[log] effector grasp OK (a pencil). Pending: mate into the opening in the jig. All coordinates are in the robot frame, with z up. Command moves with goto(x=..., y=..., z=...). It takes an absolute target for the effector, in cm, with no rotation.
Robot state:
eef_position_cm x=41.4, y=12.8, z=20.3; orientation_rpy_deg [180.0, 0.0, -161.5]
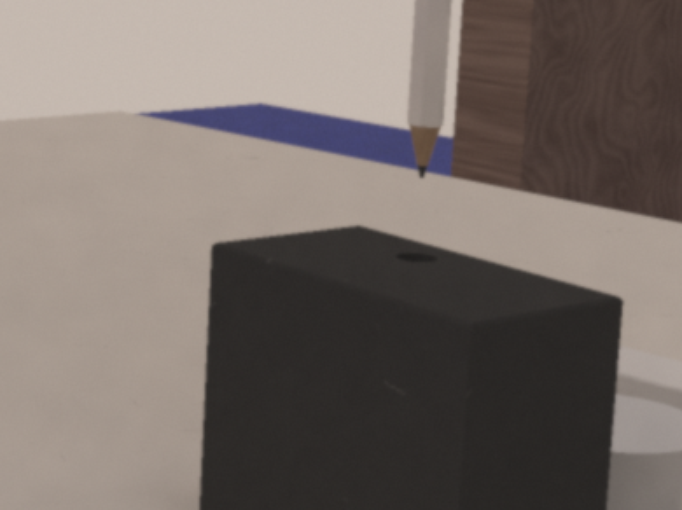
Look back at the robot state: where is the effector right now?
x=41.4, y=12.8, z=20.3
